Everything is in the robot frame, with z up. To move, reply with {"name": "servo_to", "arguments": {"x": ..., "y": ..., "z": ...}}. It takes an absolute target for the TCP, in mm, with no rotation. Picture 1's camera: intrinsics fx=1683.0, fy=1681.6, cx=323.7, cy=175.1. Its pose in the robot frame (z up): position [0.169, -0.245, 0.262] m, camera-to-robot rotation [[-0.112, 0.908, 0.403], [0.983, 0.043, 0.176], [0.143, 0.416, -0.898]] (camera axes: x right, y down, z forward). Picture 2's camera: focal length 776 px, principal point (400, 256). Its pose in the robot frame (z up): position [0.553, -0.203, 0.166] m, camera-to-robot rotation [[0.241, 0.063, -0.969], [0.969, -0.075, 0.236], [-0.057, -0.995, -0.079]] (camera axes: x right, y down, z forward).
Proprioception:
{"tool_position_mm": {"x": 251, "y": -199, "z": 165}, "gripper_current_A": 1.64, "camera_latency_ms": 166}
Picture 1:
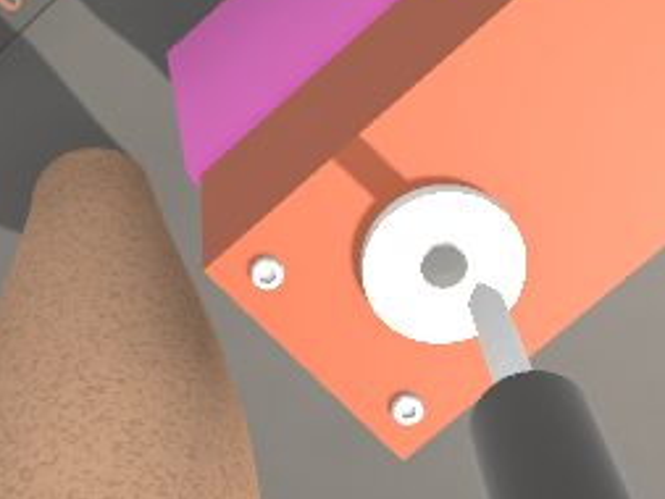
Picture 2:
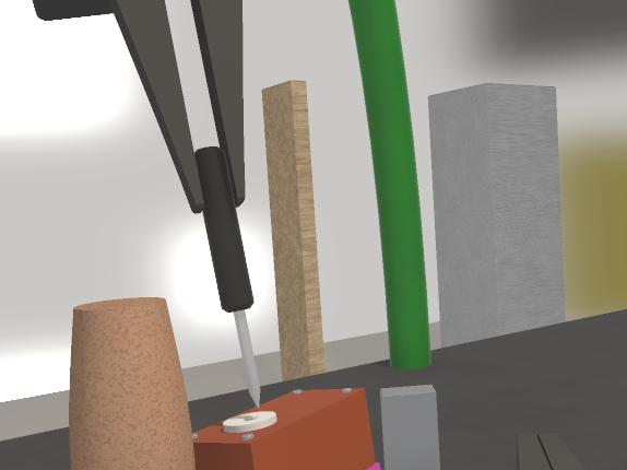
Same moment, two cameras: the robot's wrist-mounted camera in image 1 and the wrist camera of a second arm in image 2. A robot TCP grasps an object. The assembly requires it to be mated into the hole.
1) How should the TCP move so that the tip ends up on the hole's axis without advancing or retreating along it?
{"name": "servo_to", "arguments": {"x": 251, "y": -203, "z": 165}}
